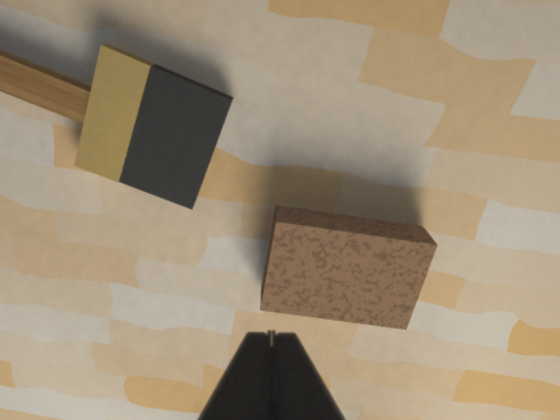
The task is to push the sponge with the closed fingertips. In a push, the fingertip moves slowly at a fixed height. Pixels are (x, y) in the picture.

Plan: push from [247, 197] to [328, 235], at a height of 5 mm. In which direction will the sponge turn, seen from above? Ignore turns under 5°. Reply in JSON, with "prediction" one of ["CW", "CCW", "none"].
{"prediction": "CW"}
